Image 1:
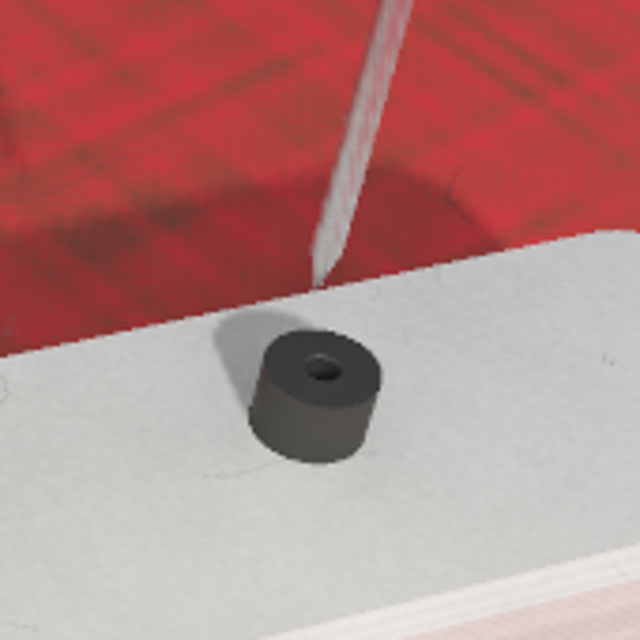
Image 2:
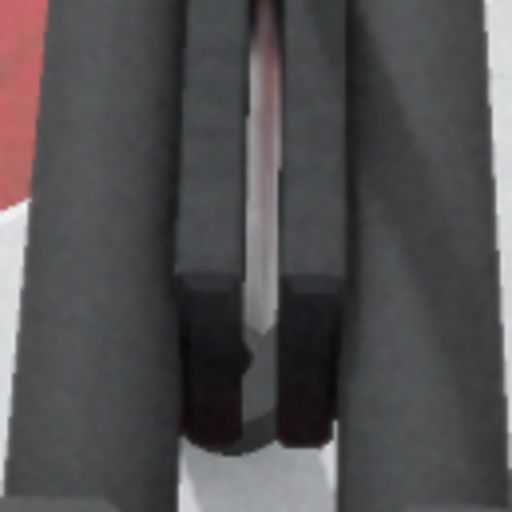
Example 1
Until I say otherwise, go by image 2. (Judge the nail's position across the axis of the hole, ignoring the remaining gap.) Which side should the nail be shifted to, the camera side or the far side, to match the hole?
The far side, 1.2 mm.
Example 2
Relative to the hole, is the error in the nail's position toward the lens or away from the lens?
Toward the lens
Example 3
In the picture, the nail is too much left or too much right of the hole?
Too much right
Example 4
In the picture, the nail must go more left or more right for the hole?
More left
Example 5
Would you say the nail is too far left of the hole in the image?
No
